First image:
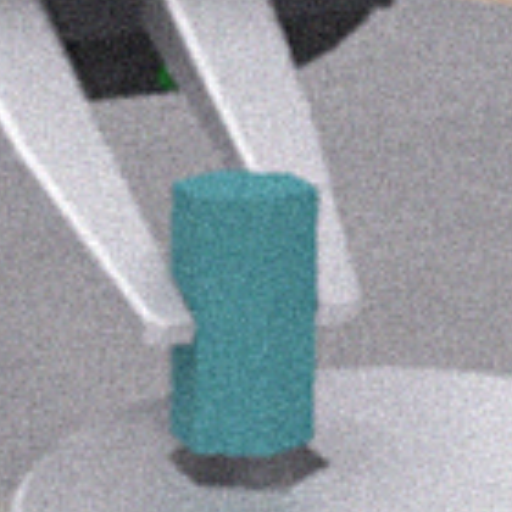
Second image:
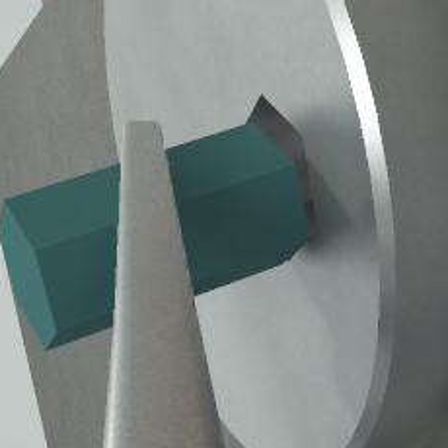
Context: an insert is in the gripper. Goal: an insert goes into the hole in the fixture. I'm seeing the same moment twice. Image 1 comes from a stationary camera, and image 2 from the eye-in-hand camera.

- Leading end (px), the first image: [241, 436]
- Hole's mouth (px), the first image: [247, 459]
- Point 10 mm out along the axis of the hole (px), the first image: [249, 388]
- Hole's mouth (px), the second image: [275, 178]
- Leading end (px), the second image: [267, 194]
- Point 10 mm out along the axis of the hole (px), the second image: [204, 195]
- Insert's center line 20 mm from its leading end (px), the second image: [126, 242]
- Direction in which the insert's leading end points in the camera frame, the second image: [0.91, -0.30, 0.29]
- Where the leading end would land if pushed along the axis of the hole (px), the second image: [283, 190]
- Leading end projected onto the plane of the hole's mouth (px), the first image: [241, 452]

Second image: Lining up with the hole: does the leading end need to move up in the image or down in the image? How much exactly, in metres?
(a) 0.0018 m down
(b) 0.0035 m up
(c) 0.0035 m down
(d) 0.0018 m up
d

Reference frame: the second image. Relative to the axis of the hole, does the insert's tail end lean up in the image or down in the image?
Down

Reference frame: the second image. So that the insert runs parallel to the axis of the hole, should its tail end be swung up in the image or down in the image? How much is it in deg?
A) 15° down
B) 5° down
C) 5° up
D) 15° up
C

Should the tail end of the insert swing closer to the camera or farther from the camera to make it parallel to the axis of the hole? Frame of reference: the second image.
Farther

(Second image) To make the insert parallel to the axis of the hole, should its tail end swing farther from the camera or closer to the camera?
Farther

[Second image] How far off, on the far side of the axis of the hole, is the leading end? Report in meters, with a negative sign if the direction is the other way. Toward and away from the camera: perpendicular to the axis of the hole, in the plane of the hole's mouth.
-0.0018

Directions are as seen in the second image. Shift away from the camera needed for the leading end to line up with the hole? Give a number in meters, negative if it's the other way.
+0.0018

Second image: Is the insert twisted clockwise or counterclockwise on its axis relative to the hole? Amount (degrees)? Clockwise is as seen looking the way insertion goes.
4° clockwise
